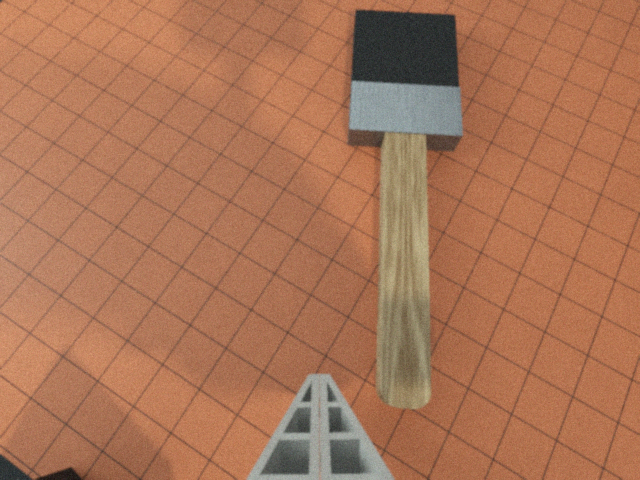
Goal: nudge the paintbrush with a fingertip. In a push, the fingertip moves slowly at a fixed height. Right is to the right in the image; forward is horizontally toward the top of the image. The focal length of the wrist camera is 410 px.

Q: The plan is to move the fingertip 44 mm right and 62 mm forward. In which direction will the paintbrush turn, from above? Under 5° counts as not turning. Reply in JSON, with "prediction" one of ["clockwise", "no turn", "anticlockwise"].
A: {"prediction": "anticlockwise"}
